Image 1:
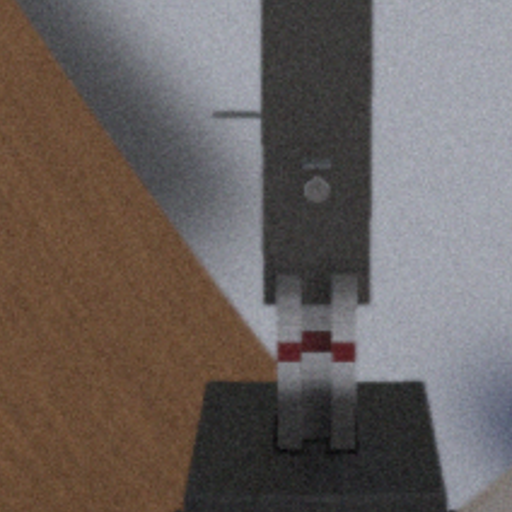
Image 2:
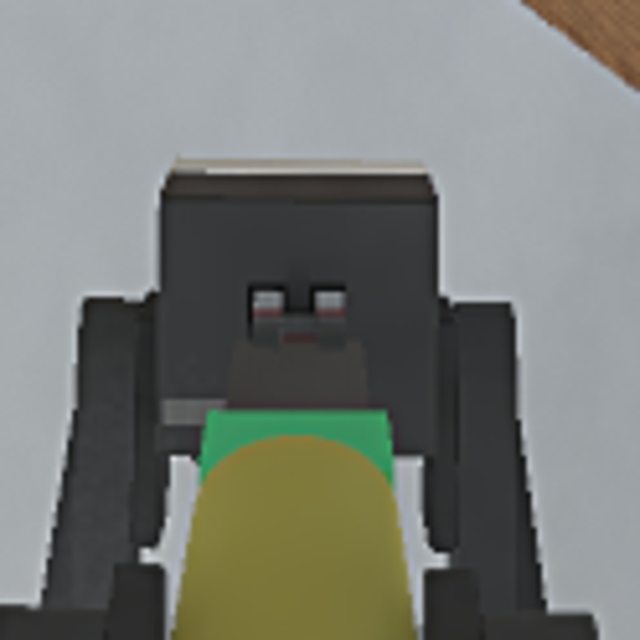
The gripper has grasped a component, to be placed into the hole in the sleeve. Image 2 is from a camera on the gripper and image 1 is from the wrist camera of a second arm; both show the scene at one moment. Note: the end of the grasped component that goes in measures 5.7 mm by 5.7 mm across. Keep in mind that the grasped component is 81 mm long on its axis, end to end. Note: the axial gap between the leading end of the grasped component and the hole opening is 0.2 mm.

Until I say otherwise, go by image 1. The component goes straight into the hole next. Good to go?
Yes. It's lined up and straight, so slide it straight in.
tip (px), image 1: x=316, y=432
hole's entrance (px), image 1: x=315, y=433
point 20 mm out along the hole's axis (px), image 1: x=315, y=196
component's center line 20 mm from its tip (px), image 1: x=316, y=194
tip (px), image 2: x=298, y=330
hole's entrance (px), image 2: x=297, y=330
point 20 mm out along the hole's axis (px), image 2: x=296, y=392
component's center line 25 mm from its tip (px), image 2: x=297, y=410
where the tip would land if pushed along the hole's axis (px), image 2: x=298, y=330
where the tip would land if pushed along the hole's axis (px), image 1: x=316, y=433
